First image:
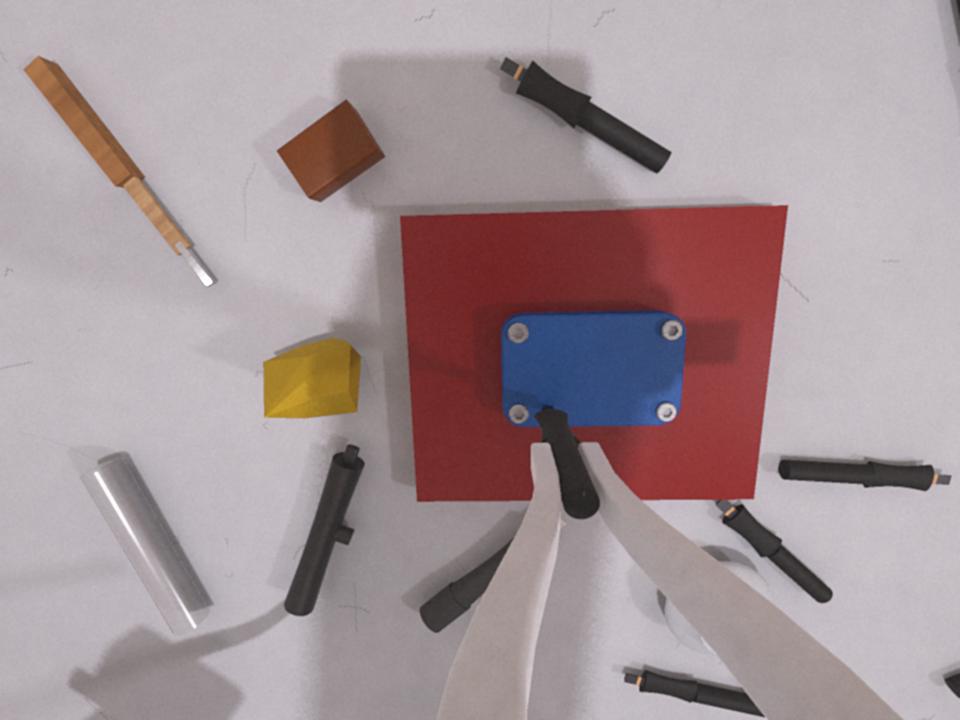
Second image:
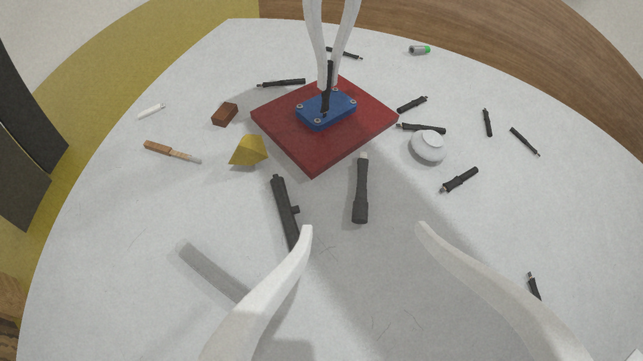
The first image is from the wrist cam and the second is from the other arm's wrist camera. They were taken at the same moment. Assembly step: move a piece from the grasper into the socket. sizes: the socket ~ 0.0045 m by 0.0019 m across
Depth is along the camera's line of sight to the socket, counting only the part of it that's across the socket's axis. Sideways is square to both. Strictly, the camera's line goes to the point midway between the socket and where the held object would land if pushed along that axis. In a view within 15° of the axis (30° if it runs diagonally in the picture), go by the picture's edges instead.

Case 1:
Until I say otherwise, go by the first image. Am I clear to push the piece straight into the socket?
Yes. It's lined up and straight, so slide it straight in.
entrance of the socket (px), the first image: (548, 408)
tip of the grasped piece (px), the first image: (548, 408)
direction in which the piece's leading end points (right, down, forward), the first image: [0.03, -0.22, 0.97]
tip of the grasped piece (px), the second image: (324, 116)
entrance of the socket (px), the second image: (324, 116)
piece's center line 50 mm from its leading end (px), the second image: (327, 74)
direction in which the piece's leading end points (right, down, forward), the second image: [-0.05, 0.54, 0.84]
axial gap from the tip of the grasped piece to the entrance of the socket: 0.2 mm
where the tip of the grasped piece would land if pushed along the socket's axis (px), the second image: (324, 116)
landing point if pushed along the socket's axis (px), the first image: (548, 408)
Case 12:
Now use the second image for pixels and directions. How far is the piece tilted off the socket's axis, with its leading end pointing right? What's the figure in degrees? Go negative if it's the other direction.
0
